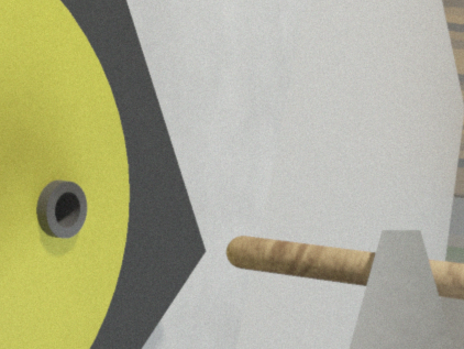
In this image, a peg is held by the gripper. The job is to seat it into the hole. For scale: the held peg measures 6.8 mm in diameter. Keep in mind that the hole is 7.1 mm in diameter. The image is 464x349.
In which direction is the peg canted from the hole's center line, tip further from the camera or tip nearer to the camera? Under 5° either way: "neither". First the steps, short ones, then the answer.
Tip at (228, 250)
30 mm back along its center line: (369, 269)
If it were straight, that would be at (370, 268)
The difference has a component of 0.6 px nearer to the camera
At about 1.13 px/mm, that's 0.6 / 1.13 = 0.5 mm
Its tail end leans asin(0.5 / 30) = 1° that way, so its tip points further from the camera
=> neither
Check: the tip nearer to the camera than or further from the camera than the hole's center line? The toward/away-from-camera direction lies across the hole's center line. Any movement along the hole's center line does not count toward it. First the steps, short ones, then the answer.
Tip at (228, 250), hole at (67, 210)
Gap along the axis ≈ 29.1 mm
Pushed straight in, it lands at (100, 233)
Its miss has a component of 35.7 px further from the camera
Scale that way ≈ 3.3 px/mm
Offset = 35.7 / 3.3 = 10.8 mm
=> Further
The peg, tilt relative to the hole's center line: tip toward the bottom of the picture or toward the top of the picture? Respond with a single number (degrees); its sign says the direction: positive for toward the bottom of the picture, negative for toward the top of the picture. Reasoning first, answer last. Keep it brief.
Tip at (228, 250)
30 mm back along its center line: (369, 269)
If it were straight, that would be at (370, 268)
The difference has a component of 0.8 px toward the bottom of the picture
At about 5.12 px/mm, that's 0.8 / 5.12 = 0.2 mm
Its tail end leans asin(0.2 / 30) = 0° that way
=> 0
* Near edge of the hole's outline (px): (55, 208)
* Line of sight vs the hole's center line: 52°
